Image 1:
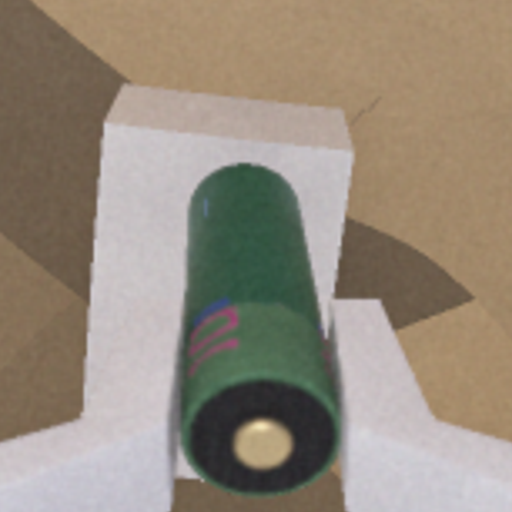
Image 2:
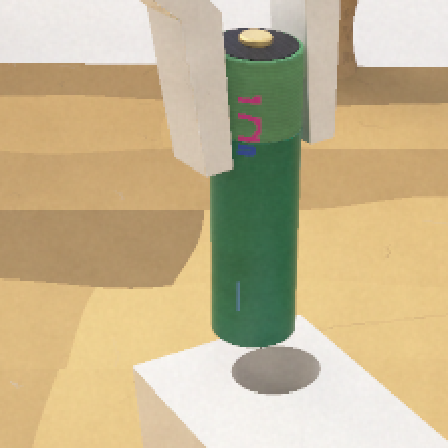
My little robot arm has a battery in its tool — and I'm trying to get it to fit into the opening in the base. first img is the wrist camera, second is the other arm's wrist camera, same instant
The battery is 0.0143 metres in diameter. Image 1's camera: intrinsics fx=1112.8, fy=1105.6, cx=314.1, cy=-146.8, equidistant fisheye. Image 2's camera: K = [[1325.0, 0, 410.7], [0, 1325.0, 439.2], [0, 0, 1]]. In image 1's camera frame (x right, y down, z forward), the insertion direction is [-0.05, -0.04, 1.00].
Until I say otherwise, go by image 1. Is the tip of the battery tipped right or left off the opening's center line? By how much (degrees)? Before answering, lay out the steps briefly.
Tip at (244, 212)
50 mm back along its center line: (262, 439)
If it were straight, that would be at (238, 412)
The difference has a component of 25.1 px right
At about 11.62 px/mm, that's 25.1 / 11.62 = 2.2 mm
Its tail end leans asin(2.2 / 50) = 3° that way, so its tip points left
So: Left, 3°

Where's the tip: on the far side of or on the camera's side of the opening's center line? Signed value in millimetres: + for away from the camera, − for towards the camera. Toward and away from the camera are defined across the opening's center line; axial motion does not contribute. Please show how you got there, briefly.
Image 1: tip at (244, 212), opening at (245, 239)
Image 2: tip at (253, 327), opening at (276, 369)
Let g be the gap along the axis, d the offset away from image 1's camera, and s the offset to the right in image 1
s ≈ -0.4 mm
In image 1 it looks -3.5 mm out along the axis: 0.38 g + 0.93 d = -3.5
In image 2 it looks 7.5 mm out along the axis: 0.84 g - 0.46 d + 0.28 s = 7.5
Solving: g = 5.7 mm, d = -6.1 mm
So: -6.1

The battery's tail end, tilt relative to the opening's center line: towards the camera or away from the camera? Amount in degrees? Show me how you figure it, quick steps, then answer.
Tip at (244, 212)
50 mm back along its center line: (262, 439)
If it were straight, that would be at (238, 412)
The difference has a component of 27.0 px away from the camera
At about 9.36 px/mm, that's 27.0 / 9.36 = 2.9 mm
Its tail end leans asin(2.9 / 50) = 3° that way, so its tip points towards the camera
So: Away, 3°

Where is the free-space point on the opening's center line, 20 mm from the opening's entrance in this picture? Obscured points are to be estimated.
(244, 302)

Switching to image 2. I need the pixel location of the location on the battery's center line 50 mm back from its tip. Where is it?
(256, 43)

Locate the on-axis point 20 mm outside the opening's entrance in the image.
(270, 266)

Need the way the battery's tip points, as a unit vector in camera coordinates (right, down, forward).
[-0.08, 0.80, 0.60]

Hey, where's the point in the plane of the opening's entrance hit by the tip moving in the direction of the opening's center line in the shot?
(255, 355)

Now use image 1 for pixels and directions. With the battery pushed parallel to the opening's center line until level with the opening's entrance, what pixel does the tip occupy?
(244, 197)

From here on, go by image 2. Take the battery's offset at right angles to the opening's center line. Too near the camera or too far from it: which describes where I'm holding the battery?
Too far from it.

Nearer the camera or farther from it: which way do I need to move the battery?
Nearer the camera.
